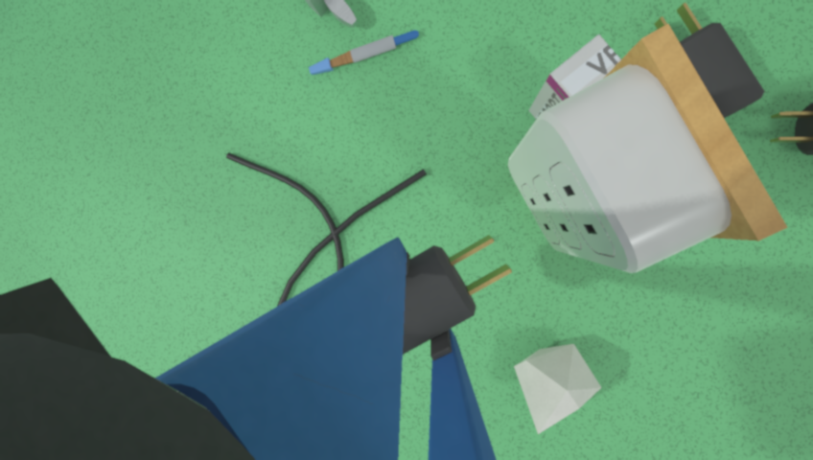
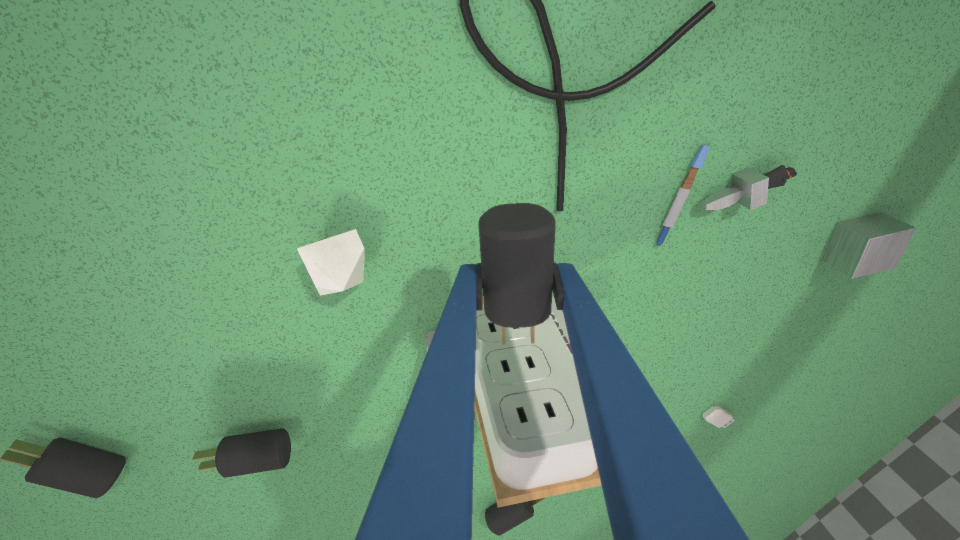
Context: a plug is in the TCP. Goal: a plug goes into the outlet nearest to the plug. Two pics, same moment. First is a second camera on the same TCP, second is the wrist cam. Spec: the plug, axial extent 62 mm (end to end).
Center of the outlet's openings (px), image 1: (555, 212)
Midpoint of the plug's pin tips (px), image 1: (500, 252)
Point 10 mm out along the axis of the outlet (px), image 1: (530, 225)
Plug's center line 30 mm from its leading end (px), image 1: (428, 293)
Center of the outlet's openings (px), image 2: (517, 364)
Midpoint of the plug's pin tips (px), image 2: (517, 339)
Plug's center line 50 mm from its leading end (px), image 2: (516, 245)
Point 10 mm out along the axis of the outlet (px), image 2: (518, 349)
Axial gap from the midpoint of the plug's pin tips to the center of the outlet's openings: 0.0247 m
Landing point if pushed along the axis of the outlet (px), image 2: (516, 377)
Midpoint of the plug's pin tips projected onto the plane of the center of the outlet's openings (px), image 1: (565, 220)
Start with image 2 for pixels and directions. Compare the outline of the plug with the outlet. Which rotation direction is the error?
Clockwise
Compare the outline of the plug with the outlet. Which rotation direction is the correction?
Counterclockwise
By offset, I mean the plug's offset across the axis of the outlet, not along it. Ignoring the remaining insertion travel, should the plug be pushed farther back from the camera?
Yes.
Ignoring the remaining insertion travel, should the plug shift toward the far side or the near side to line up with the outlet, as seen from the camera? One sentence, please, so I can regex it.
It should shift toward the far side.
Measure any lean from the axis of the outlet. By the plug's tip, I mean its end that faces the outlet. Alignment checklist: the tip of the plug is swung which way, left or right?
right
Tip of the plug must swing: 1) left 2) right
1
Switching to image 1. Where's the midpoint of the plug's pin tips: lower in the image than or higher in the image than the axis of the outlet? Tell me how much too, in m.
Lower, 0.0040 m
